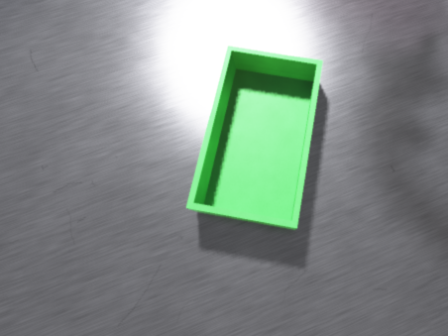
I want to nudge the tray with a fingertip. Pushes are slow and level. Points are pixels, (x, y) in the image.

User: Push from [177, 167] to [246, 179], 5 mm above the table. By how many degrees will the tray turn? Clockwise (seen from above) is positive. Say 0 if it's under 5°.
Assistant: -28
